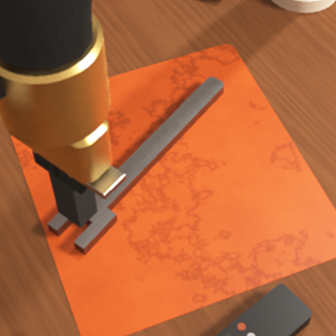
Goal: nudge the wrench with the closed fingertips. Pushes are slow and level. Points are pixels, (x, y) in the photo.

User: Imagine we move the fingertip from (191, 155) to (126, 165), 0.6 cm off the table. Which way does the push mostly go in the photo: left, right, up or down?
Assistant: left

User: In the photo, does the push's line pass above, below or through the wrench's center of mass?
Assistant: Through it

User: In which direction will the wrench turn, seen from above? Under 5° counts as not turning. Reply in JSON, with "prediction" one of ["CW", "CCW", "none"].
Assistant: {"prediction": "none"}
